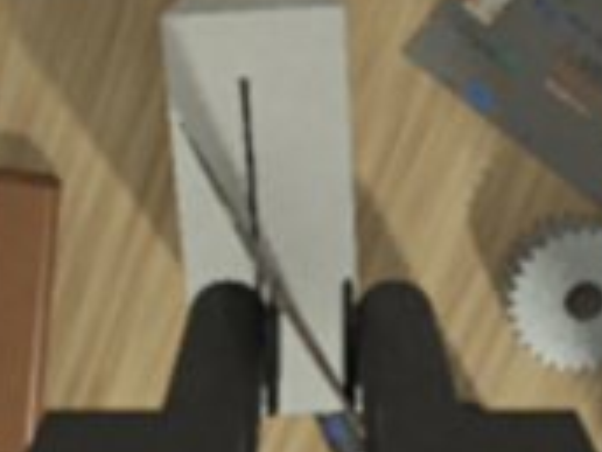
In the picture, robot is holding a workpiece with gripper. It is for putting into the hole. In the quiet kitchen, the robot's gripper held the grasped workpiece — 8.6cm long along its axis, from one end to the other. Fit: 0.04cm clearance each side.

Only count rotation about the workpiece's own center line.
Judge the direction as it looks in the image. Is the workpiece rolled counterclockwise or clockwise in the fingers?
counterclockwise

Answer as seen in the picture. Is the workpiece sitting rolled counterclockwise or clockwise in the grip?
counterclockwise

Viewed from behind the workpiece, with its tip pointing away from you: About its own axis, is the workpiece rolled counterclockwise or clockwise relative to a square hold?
counterclockwise

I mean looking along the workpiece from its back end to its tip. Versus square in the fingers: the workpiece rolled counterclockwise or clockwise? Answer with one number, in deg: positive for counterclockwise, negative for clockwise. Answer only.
29

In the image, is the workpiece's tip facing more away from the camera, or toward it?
away
